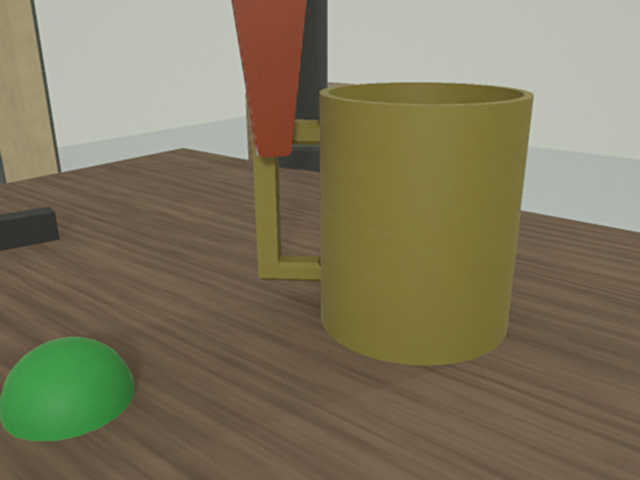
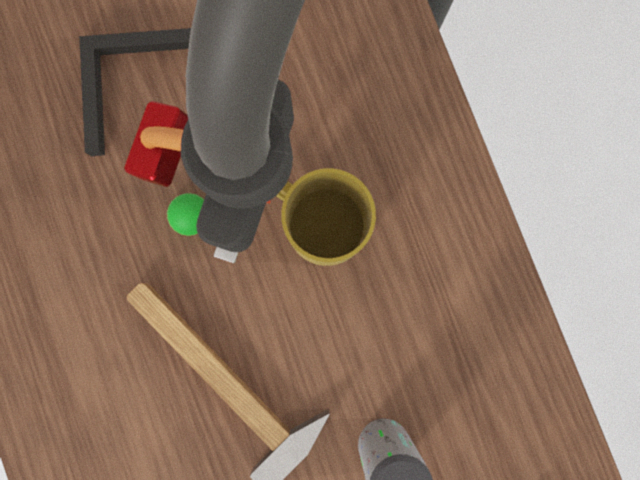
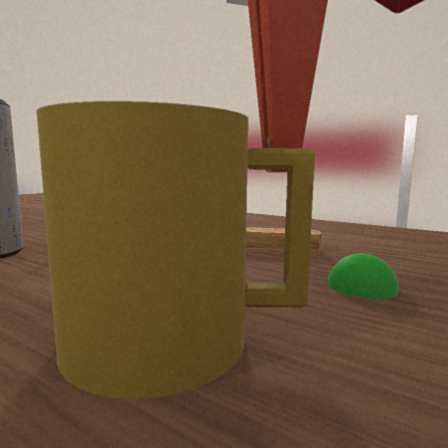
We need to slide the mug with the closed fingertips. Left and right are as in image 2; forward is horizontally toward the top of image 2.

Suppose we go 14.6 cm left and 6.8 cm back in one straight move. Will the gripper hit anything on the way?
No.
